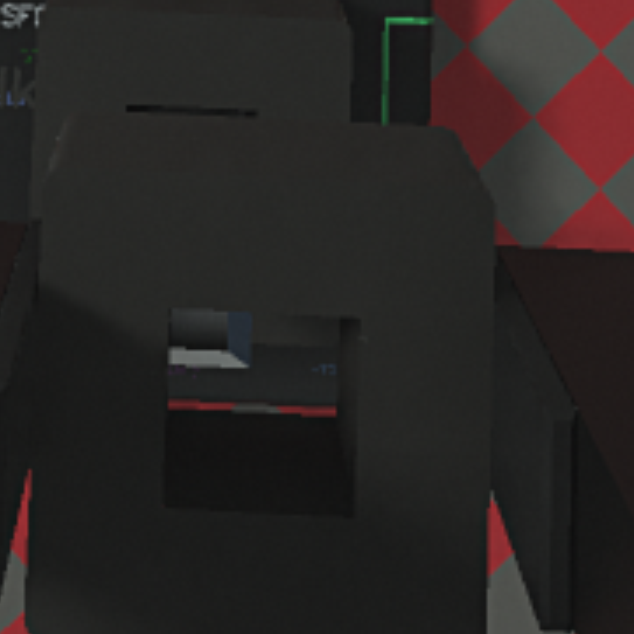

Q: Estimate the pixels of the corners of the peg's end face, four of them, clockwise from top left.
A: [143, 256], [230, 260], [227, 351], [139, 347]
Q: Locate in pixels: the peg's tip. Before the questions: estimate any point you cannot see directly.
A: [184, 303]
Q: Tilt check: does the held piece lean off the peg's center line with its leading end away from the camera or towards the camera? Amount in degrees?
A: 0°
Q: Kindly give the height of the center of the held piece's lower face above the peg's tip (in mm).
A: 1
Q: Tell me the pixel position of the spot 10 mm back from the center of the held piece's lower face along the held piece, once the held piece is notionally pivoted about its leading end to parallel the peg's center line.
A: [258, 372]
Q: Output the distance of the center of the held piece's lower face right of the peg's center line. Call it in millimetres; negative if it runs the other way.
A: 6
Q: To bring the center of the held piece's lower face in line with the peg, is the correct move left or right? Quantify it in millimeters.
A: 6 mm left
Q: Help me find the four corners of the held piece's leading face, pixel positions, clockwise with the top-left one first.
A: [63, 108], [461, 126], [451, 545], [44, 524]
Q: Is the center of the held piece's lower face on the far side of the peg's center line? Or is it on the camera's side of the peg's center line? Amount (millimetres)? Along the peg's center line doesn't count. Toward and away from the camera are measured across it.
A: 1 mm to the far side
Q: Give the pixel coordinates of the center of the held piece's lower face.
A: [254, 323]
